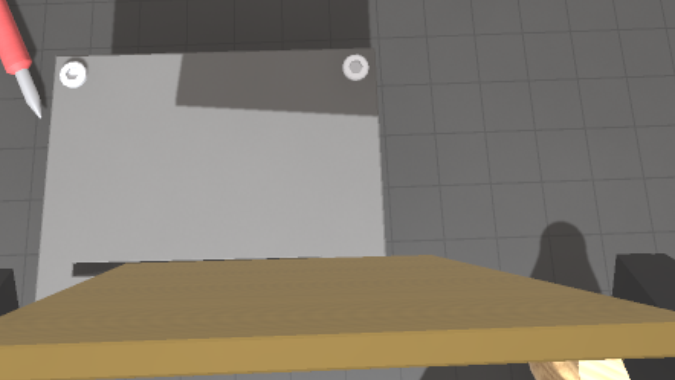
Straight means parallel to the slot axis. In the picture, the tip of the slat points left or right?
left
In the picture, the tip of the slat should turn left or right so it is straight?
right
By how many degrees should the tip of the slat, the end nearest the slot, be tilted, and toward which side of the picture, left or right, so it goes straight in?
5° to the right
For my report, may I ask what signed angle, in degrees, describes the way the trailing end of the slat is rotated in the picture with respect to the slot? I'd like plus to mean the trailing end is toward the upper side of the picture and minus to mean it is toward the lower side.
-2°
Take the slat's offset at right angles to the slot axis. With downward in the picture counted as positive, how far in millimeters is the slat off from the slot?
-1.4 mm
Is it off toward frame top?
Yes
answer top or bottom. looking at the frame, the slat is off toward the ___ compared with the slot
top
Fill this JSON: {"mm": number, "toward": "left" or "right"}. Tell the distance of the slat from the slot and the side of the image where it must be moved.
{"mm": 22.1, "toward": "left"}
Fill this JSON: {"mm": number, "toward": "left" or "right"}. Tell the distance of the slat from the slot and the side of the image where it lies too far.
{"mm": 22.1, "toward": "right"}
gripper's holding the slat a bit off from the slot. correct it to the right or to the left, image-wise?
to the left
